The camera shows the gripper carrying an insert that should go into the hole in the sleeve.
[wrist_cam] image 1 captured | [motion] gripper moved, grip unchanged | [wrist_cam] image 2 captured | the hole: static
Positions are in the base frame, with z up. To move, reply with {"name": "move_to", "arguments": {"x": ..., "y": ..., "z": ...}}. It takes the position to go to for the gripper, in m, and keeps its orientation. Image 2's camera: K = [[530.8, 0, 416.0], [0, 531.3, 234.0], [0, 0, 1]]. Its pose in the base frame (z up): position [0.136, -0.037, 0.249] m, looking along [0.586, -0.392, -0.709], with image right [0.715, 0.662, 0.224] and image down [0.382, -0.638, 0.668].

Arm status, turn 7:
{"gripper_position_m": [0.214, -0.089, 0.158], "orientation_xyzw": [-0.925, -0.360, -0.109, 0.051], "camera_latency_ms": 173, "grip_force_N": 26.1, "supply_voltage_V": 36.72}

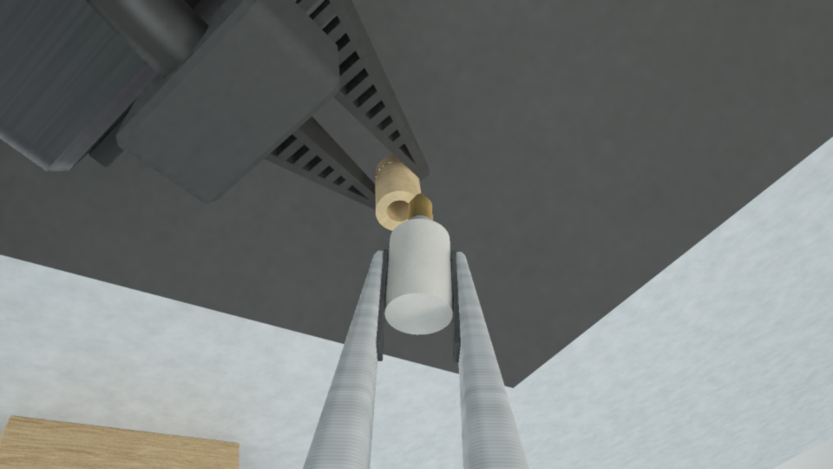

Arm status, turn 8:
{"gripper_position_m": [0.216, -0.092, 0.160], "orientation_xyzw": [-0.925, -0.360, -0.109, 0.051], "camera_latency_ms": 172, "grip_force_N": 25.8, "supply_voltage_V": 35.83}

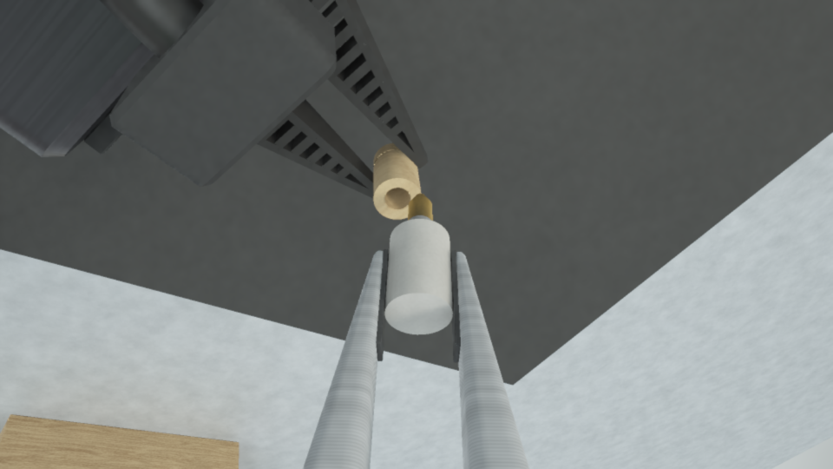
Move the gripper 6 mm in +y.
{"name": "move_to", "arguments": {"x": 0.216, "y": -0.086, "z": 0.160}}

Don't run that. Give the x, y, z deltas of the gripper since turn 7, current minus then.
[0.002, -0.003, 0.002]
